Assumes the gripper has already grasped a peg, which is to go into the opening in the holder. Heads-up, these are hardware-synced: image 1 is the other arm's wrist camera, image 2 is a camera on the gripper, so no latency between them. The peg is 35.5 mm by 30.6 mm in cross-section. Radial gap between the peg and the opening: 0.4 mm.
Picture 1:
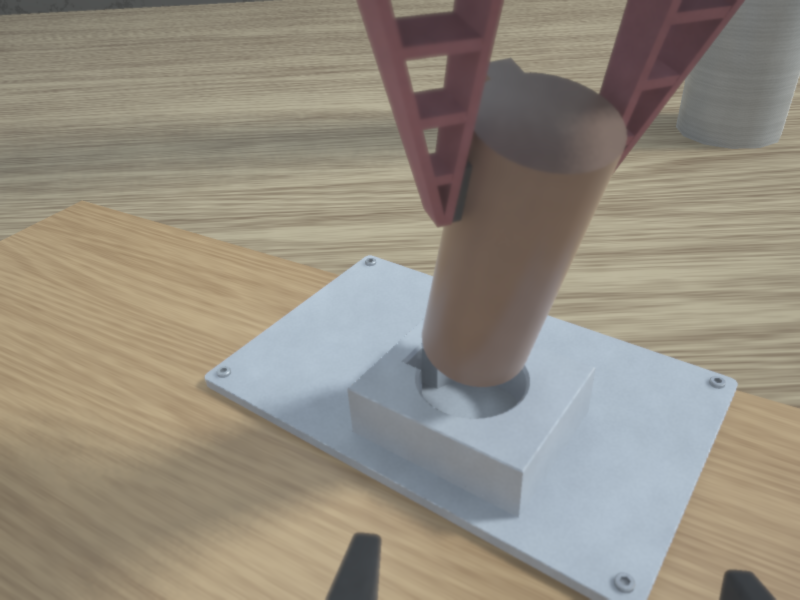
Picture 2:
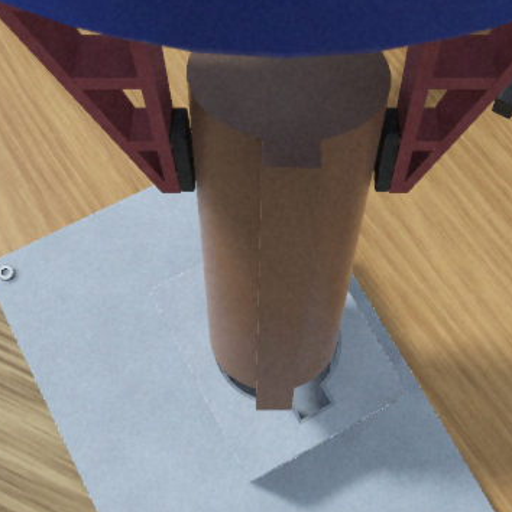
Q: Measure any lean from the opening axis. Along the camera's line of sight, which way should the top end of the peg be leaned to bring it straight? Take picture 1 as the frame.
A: Away from the camera

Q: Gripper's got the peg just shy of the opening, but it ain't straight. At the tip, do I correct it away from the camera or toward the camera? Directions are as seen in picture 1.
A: Toward

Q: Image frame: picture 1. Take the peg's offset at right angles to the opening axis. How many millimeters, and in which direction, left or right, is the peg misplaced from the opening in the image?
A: 0.7 mm, right

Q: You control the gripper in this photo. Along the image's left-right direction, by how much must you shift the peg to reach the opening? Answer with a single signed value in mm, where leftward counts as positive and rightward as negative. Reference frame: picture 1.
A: +0.7 mm

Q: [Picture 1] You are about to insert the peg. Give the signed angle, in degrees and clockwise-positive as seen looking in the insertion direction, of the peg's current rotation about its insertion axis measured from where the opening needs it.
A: +29°

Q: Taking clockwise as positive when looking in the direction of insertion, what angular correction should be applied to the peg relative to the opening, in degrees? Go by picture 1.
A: -29°

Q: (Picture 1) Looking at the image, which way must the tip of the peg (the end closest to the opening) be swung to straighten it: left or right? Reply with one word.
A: right

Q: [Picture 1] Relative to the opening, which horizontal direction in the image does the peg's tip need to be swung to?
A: Right

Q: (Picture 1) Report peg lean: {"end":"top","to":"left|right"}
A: {"end":"top","to":"right"}

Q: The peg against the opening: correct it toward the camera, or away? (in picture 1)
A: toward the camera

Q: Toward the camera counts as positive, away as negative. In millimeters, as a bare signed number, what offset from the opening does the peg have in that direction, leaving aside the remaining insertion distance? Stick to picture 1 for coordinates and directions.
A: -1.5
